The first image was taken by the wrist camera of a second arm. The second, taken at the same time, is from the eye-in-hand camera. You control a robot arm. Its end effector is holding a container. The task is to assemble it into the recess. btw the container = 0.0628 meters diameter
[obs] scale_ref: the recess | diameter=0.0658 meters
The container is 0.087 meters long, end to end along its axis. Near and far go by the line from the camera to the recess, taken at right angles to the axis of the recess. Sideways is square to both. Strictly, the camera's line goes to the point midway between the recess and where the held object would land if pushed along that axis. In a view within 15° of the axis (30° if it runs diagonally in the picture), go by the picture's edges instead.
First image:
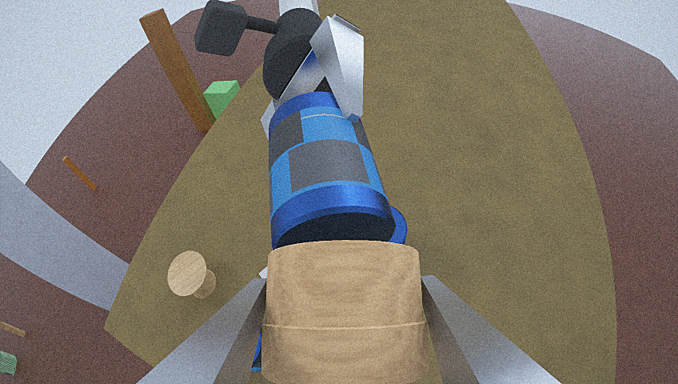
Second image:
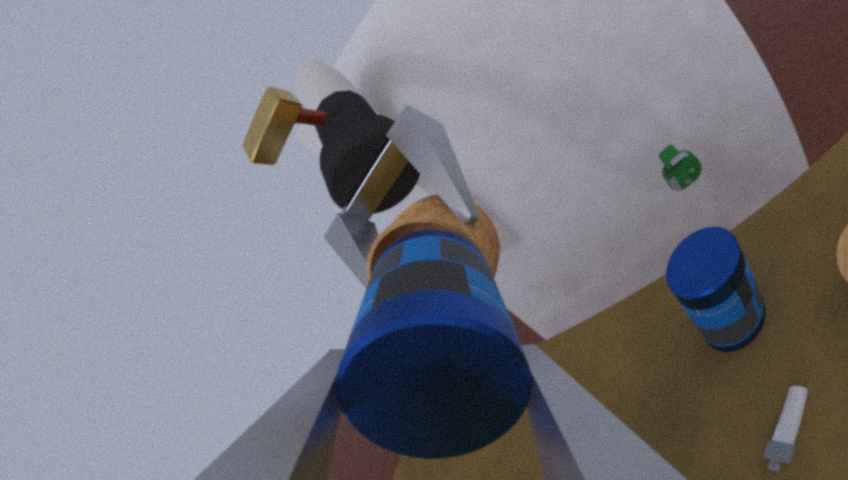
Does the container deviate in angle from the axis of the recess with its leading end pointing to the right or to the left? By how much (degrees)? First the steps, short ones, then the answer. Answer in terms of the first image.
Leading end at (335, 244)
50 mm back along its center line: (321, 168)
If it were straight, that would be at (334, 158)
The difference has a component of 13.6 px to the left
At about 1.72 px/mm, that's 13.6 / 1.72 = 7.9 mm
Its rear end leans asin(7.9 / 50) = 9° that way, so its leading end points to the right
Answer: Right, 9°
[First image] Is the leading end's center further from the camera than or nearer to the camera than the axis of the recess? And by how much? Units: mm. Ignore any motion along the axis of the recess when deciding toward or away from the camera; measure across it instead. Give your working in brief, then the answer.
The first image: leading end at (335, 244), recess at (343, 259)
The second image: leading end at (431, 286), recess at (425, 279)
Let g be the gap along the axis, d the offset away from the first image's camera, and s the offset to the right in the first image
s ≈ -3.8 mm
In the first image it looks 7.4 mm out along the axis: 0.98 g - 0.2 d = 7.4
In the second image it looks 4.4 mm across the axis (right is positive): 0.99 d - 0.11 s = 4.4
Solving: g = 8.4 mm, d = 4.0 mm
Answer: Further, 4.0 mm
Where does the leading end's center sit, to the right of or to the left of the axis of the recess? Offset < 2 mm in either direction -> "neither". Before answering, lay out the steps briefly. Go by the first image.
Leading end at (335, 244), recess at (343, 259)
Gap along the axis ≈ 8.3 mm
Pushed straight in, it lands at (335, 261)
Its miss has a component of 7.9 px to the left
Scale that way ≈ 2.08 px/mm
Offset = 7.9 / 2.08 = 3.8 mm
Answer: Left
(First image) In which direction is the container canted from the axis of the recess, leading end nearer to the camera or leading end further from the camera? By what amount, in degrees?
Nearer, 11°
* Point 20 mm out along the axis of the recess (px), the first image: (342, 219)
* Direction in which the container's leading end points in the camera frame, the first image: [0.17, 0.80, -0.58]
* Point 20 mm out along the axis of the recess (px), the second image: (415, 296)
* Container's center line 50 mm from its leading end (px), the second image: (432, 339)
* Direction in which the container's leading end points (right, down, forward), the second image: [0.01, -0.30, 0.95]
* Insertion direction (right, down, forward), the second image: [0.26, -0.32, 0.91]
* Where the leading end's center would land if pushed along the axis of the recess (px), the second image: (435, 279)
